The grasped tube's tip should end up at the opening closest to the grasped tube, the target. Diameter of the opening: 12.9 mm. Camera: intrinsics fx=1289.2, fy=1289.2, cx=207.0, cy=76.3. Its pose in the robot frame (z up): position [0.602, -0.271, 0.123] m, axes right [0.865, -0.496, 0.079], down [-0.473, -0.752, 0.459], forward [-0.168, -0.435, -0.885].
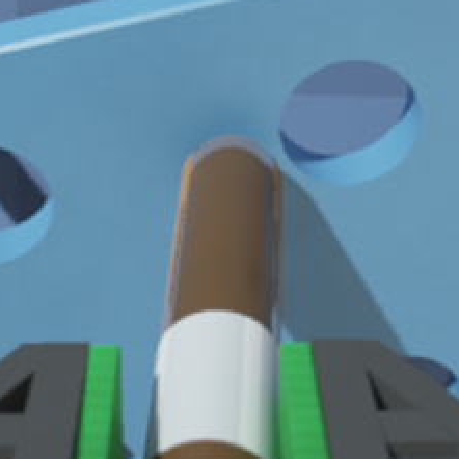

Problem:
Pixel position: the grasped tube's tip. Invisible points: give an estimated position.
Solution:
(232, 174)
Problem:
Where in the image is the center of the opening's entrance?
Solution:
(350, 123)
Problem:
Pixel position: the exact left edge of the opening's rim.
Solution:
(281, 142)
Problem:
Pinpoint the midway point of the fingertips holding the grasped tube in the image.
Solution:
(200, 428)
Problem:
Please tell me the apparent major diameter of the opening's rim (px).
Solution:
143
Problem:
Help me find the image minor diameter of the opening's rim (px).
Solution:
121
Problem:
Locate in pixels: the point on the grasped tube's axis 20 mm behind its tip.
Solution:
(222, 316)
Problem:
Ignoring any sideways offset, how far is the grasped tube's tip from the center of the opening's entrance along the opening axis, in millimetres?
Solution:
2.2 mm
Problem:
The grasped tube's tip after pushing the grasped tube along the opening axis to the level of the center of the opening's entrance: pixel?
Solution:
(230, 161)
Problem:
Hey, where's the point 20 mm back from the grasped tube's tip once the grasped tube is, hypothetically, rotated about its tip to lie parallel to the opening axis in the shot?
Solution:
(257, 313)
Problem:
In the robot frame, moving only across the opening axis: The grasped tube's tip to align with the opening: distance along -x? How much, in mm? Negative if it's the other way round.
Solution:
-11.2
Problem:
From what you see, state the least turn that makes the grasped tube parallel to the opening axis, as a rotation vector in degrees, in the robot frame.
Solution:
[3, 7, 0]
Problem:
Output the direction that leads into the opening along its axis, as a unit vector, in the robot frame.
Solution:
[0.00, 0.00, -1.00]
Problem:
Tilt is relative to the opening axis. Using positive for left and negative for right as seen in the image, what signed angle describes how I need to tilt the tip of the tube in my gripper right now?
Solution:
8°
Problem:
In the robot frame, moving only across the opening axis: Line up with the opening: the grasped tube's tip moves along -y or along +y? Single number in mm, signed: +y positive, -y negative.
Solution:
-2.4
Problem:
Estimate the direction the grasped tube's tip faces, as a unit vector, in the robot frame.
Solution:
[0.12, -0.05, -0.99]
